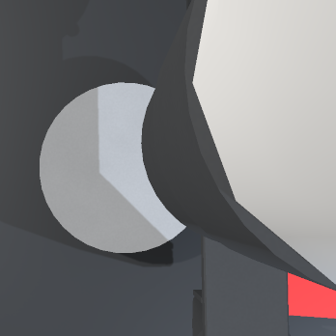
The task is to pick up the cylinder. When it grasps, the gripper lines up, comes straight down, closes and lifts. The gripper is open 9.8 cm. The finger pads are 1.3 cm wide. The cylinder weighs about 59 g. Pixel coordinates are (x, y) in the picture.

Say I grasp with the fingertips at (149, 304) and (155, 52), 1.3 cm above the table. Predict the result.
It's held firmly, and lifts cleanly.
